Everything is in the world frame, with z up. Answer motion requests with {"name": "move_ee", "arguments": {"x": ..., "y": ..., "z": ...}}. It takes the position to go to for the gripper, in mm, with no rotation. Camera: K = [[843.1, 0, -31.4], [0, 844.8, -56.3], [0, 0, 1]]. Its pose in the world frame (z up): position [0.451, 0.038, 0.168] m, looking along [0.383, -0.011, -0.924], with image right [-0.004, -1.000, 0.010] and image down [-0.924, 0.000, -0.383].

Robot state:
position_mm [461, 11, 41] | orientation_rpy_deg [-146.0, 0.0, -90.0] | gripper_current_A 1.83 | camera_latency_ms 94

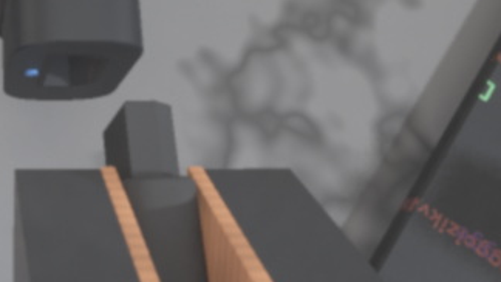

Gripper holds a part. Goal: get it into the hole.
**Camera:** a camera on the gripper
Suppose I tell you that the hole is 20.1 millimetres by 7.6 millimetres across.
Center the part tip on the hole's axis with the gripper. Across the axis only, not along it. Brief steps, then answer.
Now at [461, 11, 41]
Move by [0, 8, -8]
x: 461 + 0 = 461
y: 11 + 8 = 19
z: 41 - 8 = 33
Answer: {"name": "move_ee", "arguments": {"x": 461, "y": 19, "z": 33}}
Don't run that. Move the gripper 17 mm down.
{"name": "move_ee", "arguments": {"x": 461, "y": 11, "z": 24}}
